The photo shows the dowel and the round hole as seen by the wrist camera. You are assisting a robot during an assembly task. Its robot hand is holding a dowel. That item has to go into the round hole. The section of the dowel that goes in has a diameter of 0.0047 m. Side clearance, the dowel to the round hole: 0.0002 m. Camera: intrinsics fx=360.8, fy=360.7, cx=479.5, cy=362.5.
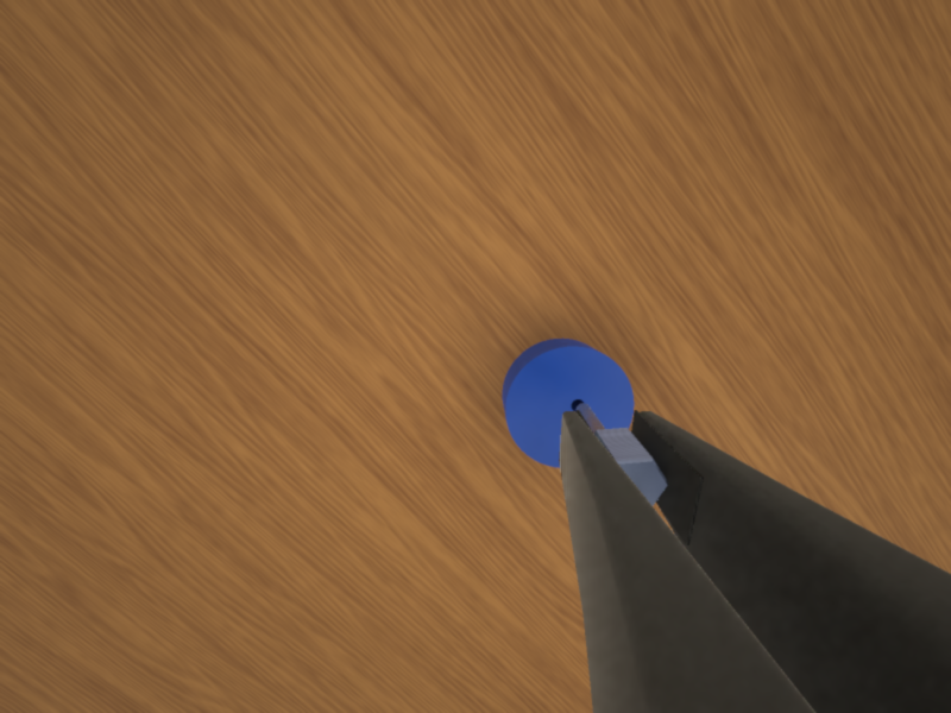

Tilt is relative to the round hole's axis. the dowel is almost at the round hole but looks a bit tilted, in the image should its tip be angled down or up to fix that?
its tip should be angled down.

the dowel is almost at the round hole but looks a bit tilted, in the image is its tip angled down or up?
its tip is angled up.

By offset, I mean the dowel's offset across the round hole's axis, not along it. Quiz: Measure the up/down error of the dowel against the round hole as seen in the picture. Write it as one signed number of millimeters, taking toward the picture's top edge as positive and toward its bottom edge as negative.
+2.6 mm

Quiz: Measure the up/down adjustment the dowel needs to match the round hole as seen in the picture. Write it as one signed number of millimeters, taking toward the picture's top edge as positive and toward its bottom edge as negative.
-2.6 mm

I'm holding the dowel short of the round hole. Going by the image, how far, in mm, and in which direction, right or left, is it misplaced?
1.4 mm, left
